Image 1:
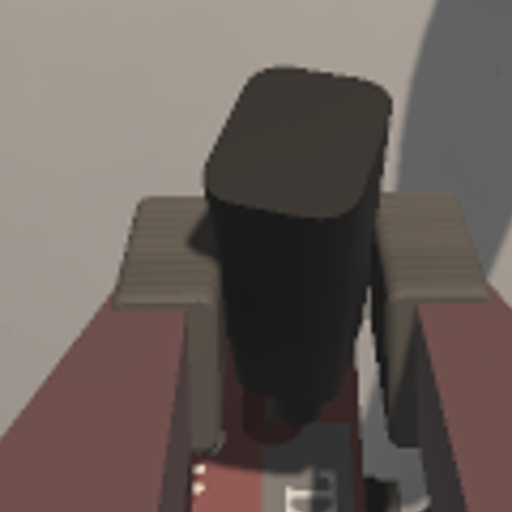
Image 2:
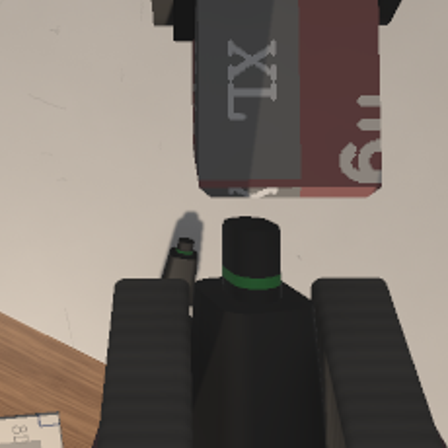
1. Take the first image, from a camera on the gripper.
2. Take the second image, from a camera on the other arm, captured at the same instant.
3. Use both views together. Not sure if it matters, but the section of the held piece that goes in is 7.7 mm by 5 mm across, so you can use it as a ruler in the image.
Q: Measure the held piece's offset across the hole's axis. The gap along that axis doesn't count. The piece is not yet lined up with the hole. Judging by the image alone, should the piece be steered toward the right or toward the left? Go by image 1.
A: Toward the left
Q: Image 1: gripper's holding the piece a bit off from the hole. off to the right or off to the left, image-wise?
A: to the right
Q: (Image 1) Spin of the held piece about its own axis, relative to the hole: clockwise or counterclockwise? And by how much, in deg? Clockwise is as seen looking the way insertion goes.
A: clockwise, 17 degrees
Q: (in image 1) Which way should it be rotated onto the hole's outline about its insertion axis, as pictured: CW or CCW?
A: CCW
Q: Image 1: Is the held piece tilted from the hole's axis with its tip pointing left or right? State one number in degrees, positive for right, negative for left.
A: 0
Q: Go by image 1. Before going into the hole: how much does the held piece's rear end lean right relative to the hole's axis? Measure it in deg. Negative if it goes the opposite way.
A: 0
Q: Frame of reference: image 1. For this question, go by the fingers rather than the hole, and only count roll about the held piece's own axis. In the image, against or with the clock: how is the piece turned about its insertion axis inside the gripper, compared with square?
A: with the clock
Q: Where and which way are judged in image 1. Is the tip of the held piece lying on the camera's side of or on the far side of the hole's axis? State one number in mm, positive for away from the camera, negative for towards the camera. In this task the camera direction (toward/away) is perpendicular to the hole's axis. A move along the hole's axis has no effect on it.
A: -2.2
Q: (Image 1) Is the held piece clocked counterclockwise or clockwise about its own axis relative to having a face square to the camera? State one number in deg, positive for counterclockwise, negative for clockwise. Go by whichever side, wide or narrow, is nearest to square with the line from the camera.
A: -16
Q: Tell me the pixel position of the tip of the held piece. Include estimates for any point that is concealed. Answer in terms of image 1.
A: (301, 394)
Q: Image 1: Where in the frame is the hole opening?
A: (272, 408)
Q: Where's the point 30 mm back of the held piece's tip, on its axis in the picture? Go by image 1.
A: (300, 146)
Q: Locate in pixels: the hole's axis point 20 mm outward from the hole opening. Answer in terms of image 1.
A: (269, 255)
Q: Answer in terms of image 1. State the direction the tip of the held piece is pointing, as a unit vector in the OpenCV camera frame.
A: [0.00, 0.83, 0.55]
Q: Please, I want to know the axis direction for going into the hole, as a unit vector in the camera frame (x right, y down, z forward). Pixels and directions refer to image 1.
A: [0.01, 0.84, 0.55]
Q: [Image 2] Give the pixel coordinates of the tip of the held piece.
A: (250, 223)
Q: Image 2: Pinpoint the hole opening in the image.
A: (273, 175)
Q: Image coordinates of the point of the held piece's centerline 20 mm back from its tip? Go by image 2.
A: (252, 423)
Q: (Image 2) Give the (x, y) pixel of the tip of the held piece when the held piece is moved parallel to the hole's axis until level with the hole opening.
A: (250, 179)
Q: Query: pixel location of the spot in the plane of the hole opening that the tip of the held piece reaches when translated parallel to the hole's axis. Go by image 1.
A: (301, 427)
